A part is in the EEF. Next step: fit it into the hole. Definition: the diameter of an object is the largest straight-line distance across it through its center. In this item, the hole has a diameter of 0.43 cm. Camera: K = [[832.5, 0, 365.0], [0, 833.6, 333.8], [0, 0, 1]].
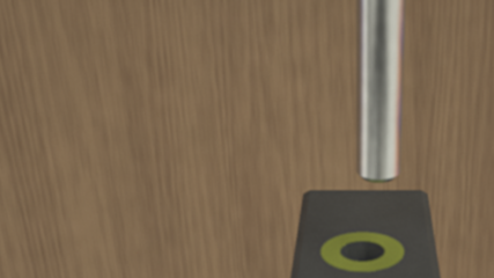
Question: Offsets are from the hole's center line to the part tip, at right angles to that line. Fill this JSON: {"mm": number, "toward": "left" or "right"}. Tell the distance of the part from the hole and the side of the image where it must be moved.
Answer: {"mm": 1.4, "toward": "left"}
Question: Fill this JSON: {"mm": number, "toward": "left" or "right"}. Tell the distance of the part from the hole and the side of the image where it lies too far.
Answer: {"mm": 1.4, "toward": "right"}
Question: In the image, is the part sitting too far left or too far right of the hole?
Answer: Right
